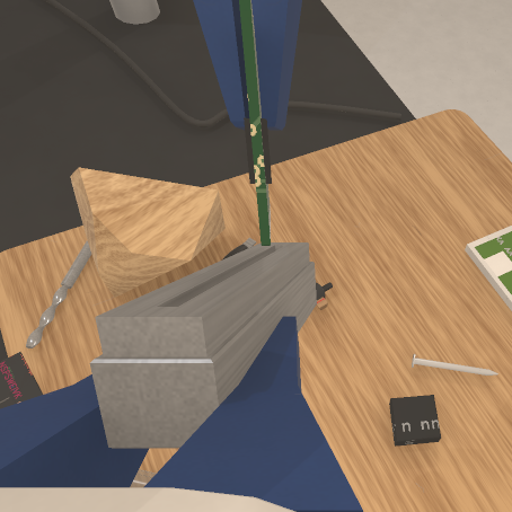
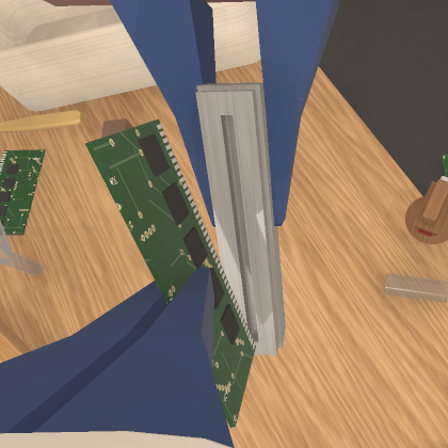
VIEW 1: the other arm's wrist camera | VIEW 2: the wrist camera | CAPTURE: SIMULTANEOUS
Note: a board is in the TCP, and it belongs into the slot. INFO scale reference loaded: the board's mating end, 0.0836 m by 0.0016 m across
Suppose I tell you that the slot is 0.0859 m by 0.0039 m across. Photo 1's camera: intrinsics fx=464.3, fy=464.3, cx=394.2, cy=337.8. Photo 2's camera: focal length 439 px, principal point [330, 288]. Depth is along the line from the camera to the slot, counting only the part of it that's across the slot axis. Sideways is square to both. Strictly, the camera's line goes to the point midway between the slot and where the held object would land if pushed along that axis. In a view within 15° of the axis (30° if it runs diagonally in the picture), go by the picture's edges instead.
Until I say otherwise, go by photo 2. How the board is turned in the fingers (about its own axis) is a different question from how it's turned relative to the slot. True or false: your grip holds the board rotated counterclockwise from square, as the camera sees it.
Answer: True
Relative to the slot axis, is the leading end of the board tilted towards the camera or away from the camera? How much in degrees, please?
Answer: 0.0°
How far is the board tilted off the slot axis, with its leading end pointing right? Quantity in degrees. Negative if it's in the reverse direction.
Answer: 0.0
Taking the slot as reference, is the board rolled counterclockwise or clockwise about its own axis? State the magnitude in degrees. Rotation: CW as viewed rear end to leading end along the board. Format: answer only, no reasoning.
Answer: counterclockwise, 14.2°
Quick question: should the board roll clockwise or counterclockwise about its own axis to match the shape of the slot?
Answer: clockwise
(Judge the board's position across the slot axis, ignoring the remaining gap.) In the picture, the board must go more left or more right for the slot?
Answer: More right
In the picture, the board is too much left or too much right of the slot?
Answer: Too much left
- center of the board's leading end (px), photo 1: [267, 225]
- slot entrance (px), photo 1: [242, 265]
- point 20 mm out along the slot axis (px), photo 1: [234, 186]
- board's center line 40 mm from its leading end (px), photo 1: [252, 43]
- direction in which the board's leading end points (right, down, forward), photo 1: [0.00, 0.95, 0.32]
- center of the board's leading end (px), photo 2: [211, 247]
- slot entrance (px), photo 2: [242, 242]
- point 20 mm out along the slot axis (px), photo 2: [231, 265]
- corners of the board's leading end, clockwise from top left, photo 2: [156, 127], [161, 125], [254, 341], [250, 342]
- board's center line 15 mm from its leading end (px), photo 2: [199, 265]
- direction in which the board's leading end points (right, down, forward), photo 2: [0.00, -0.46, 0.89]
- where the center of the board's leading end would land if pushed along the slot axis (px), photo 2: [218, 236]
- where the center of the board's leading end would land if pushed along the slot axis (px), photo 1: [271, 267]
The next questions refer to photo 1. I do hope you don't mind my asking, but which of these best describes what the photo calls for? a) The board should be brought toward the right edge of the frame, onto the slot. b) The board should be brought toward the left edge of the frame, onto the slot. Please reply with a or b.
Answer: b
